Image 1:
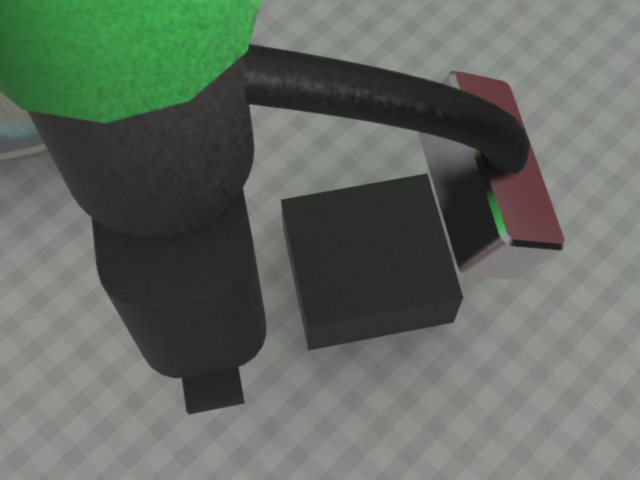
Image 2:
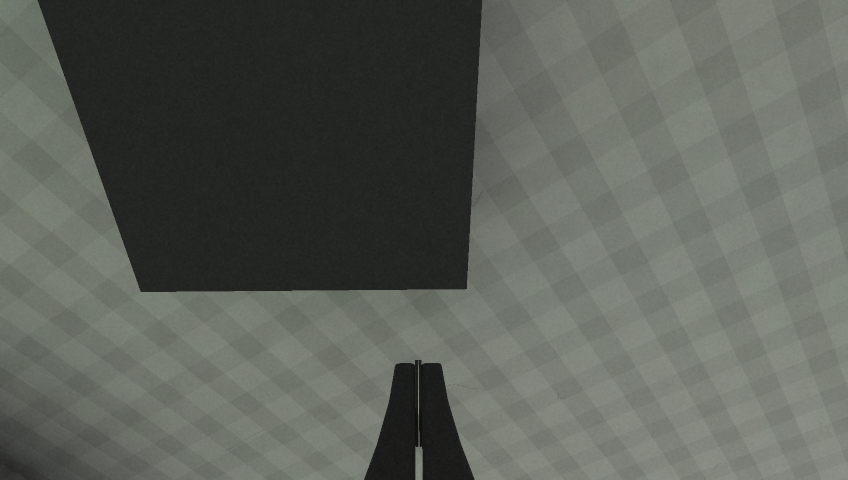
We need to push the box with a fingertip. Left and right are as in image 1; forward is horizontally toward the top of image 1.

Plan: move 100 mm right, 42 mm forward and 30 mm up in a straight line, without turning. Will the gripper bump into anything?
Yes.
